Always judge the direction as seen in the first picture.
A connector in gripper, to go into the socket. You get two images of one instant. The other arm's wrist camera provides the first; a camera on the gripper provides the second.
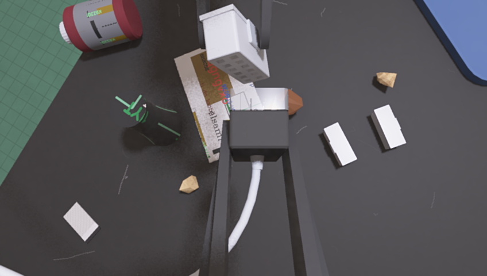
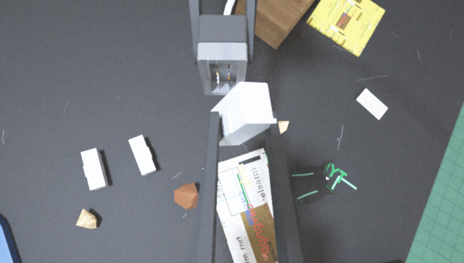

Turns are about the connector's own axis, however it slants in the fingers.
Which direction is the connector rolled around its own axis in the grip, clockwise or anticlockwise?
anticlockwise
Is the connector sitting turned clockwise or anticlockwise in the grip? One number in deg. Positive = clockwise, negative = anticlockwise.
-23
